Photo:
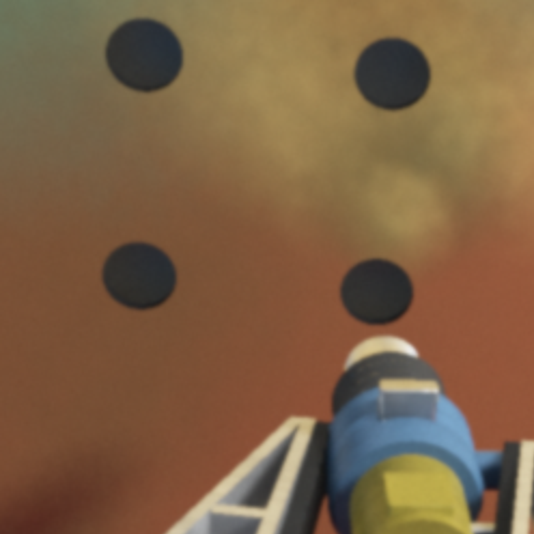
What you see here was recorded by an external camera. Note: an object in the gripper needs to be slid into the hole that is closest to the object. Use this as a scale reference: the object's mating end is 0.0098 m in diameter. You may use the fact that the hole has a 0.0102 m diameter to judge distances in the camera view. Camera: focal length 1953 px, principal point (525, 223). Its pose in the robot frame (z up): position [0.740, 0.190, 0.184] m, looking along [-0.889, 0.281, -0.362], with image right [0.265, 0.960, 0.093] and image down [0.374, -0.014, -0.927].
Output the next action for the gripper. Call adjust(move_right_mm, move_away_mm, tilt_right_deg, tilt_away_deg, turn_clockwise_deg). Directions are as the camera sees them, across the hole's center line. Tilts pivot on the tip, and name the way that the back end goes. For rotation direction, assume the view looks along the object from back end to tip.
adjust(-1.4, -0.9, -6, 0, 0)

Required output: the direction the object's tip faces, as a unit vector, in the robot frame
[-0.99, 0.12, 0.00]

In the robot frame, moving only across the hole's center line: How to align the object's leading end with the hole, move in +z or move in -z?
+z

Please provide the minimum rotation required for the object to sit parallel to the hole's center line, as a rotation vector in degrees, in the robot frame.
[0, 0, -6]

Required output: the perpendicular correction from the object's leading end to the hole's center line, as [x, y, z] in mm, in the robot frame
[-0.3, -1.4, 0.9]
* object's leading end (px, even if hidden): (382, 369)
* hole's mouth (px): (376, 292)
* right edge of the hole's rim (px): (413, 294)
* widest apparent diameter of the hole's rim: 73 px
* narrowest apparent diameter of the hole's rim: 67 px
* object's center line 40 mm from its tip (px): (411, 528)
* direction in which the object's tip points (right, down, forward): [-0.15, -0.37, 0.92]
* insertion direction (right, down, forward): [-0.04, -0.37, 0.93]
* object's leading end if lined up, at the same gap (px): (372, 362)
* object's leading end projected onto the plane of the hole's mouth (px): (386, 298)
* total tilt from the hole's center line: 6°
